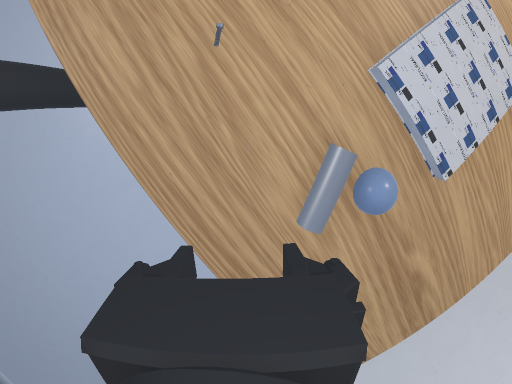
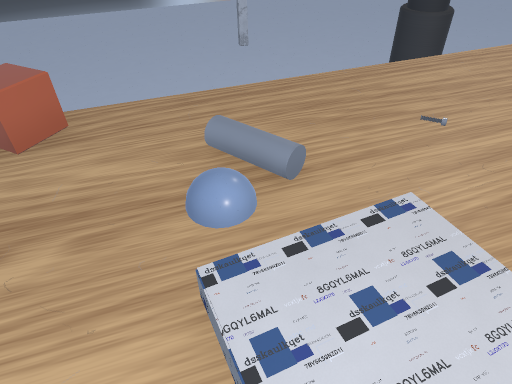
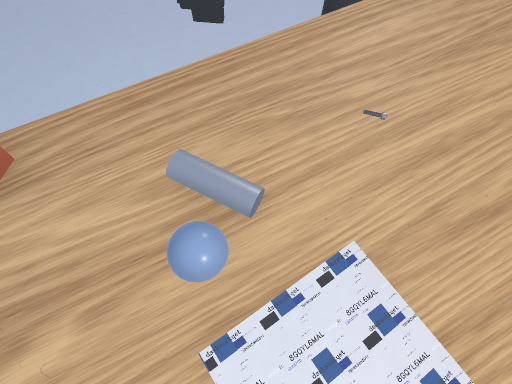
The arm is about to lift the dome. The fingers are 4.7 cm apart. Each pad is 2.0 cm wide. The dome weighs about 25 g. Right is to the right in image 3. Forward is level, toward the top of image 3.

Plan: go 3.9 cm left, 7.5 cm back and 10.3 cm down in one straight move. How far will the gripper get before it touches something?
All the way
